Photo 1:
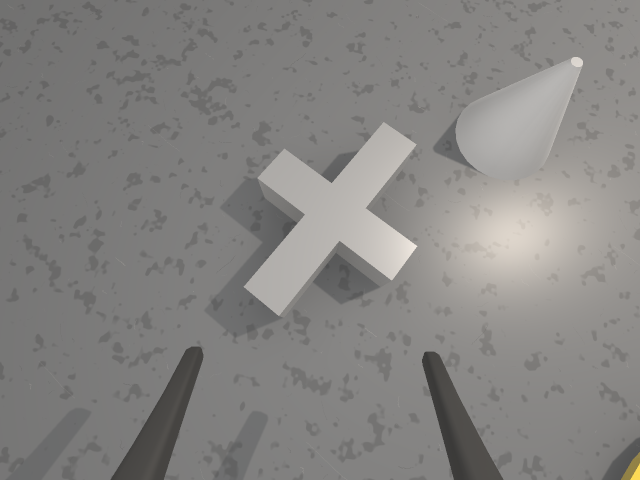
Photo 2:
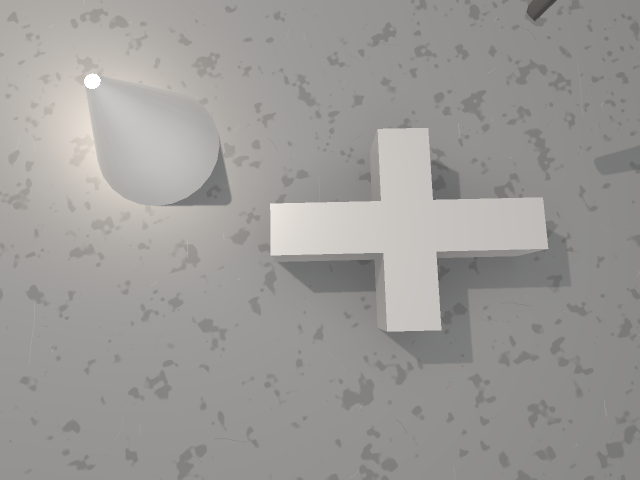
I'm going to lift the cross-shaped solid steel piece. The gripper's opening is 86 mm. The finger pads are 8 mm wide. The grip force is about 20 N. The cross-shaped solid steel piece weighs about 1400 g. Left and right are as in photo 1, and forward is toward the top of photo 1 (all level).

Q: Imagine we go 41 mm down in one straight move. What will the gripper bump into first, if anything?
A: Nothing
